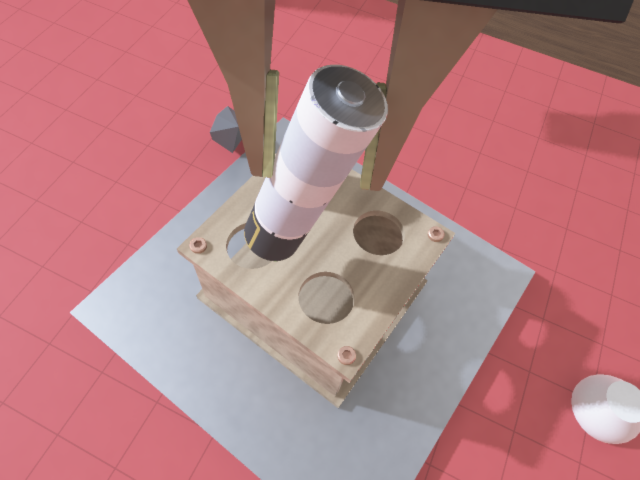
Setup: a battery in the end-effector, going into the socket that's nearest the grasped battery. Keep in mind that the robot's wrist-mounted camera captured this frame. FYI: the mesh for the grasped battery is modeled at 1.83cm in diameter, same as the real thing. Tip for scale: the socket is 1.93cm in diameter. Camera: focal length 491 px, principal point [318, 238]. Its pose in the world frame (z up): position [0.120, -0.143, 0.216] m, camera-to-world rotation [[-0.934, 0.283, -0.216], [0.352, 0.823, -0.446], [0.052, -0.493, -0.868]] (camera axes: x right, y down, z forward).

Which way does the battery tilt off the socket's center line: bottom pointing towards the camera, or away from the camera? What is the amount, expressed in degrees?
3° away
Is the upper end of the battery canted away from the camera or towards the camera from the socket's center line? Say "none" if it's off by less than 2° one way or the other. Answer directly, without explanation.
Towards
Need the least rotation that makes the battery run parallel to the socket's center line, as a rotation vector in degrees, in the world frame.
[7, 15, 0]
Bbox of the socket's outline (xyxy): [226, 221, 279, 268]
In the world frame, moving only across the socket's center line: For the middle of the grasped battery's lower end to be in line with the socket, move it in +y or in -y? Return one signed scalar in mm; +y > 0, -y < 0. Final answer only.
-9.0
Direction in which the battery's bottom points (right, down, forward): [-0.33, 0.45, 0.83]
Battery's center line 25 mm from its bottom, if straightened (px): [269, 190]
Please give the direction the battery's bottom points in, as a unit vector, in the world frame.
[0.26, -0.12, -0.96]
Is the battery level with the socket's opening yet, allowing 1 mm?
No
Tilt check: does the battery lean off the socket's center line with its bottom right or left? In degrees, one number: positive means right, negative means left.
-16
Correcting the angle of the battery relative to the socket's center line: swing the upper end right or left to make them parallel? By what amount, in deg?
16° left
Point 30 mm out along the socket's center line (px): [246, 197]
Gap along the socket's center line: 18.6 mm
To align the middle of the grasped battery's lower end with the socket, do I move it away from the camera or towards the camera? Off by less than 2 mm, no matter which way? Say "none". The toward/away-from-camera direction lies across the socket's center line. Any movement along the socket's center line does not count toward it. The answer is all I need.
Away
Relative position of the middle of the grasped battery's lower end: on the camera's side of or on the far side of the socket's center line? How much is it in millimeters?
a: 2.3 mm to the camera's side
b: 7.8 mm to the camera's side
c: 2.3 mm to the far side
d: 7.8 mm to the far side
b
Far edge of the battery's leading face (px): [269, 211]
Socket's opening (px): [253, 244]
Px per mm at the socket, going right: 2.8
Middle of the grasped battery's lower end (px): [271, 235]
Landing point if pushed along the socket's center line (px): [273, 262]
